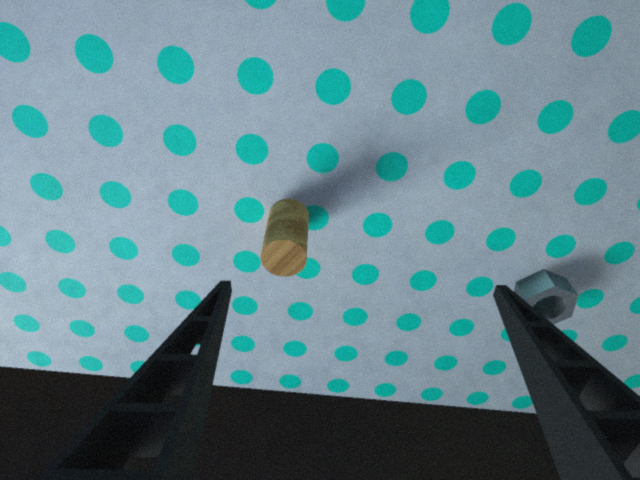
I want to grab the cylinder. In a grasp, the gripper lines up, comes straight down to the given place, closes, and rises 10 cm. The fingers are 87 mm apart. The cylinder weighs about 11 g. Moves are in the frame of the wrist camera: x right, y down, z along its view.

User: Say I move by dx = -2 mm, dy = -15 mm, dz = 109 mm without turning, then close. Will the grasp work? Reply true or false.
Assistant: false
